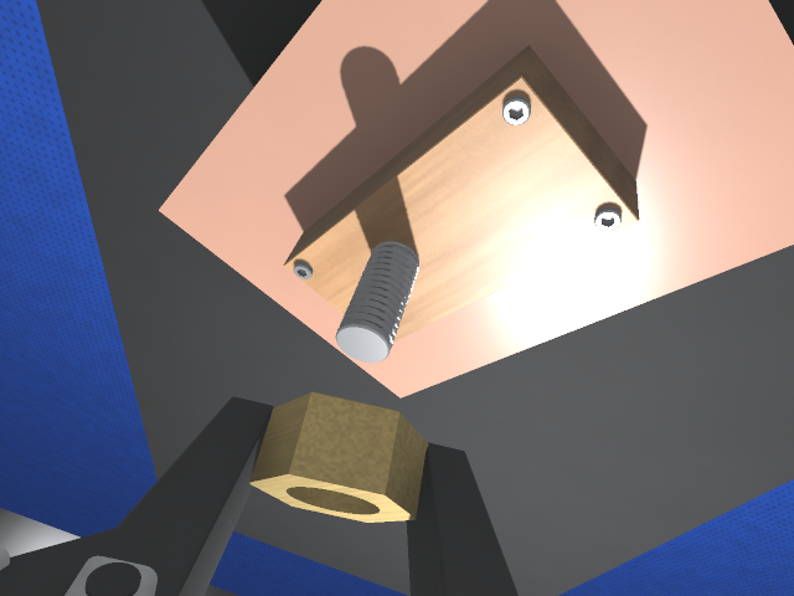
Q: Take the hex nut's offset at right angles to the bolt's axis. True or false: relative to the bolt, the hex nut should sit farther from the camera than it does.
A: True
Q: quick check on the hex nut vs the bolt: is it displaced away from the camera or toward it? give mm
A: toward the camera, 28.1 mm
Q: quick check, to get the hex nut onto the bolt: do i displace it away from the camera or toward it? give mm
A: away from the camera, 28.1 mm
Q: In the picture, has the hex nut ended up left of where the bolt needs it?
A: No
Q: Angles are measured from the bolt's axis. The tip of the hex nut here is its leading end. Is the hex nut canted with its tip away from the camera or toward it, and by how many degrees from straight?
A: Tip toward the camera, 10°
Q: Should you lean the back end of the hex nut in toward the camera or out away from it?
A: toward
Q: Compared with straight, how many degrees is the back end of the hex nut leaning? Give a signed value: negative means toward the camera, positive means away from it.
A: +10°
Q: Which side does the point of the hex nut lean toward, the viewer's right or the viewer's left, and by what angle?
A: The viewer's left, 7°
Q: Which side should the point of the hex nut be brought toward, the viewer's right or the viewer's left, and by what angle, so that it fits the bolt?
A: The viewer's right, 7°
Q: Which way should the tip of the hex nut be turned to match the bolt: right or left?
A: Right
